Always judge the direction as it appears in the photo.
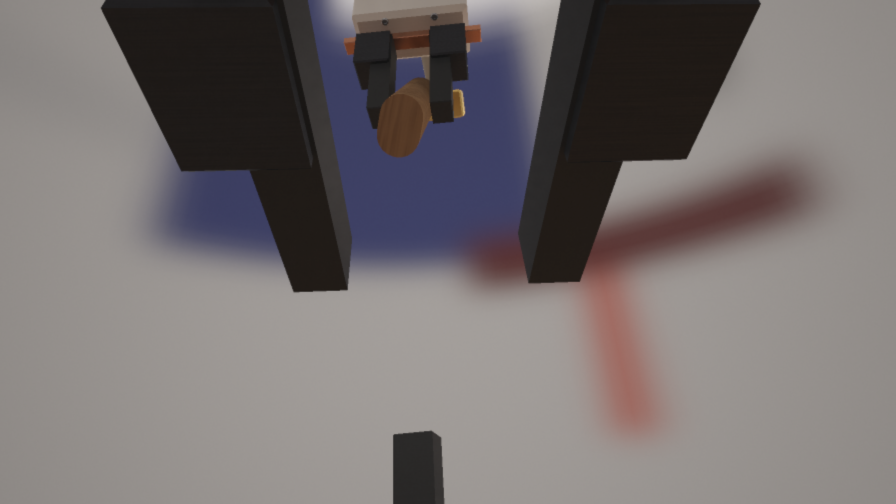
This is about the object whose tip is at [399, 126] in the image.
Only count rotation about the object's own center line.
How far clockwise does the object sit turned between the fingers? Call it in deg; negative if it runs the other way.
+17
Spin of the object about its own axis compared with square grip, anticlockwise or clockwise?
clockwise
